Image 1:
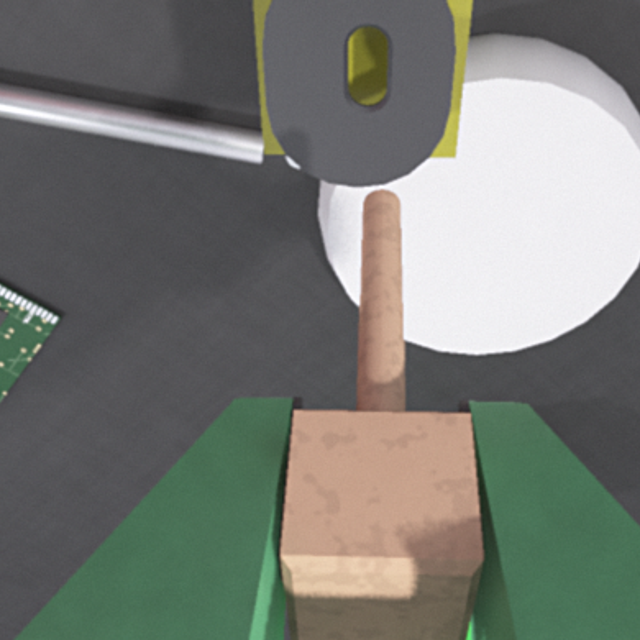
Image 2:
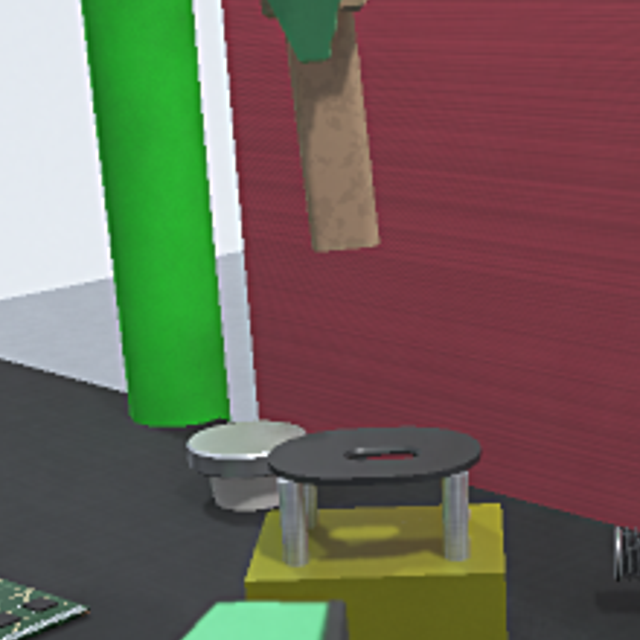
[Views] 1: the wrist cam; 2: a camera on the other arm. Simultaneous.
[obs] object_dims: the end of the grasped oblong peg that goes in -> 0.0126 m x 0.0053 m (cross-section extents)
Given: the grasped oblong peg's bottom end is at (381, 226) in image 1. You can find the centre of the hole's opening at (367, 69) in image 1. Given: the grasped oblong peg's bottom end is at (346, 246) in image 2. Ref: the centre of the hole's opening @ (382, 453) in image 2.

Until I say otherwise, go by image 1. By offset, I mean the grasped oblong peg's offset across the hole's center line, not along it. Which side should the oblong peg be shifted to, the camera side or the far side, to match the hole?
The camera side, 4.3 mm.

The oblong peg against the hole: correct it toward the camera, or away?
toward the camera

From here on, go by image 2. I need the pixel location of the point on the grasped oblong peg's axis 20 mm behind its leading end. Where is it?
(332, 136)

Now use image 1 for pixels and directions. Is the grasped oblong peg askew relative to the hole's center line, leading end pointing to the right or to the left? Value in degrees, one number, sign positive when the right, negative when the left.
-0.7

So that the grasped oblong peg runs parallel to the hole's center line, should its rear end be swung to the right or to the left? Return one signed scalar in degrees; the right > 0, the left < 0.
-0.7

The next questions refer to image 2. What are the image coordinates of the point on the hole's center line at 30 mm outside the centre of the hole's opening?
(373, 302)

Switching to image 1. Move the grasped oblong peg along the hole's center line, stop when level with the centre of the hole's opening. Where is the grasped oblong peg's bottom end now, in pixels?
(384, 94)

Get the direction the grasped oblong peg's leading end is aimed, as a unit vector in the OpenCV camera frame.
[0.03, -0.74, 0.67]

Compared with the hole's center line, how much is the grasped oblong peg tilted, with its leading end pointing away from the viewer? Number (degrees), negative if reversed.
-3.2

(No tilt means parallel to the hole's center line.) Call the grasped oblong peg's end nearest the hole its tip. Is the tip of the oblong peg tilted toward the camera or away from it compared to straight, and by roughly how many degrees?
Toward the camera, 3.2°

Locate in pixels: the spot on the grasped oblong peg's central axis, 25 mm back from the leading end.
(380, 352)

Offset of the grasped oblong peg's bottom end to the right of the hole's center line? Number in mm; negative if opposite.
3.0

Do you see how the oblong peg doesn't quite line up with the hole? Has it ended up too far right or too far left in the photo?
It's ended up too far right.

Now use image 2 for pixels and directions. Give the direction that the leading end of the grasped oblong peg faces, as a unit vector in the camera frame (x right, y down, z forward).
[0.09, 0.91, 0.40]

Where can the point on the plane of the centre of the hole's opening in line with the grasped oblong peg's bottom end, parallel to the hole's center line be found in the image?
(359, 458)
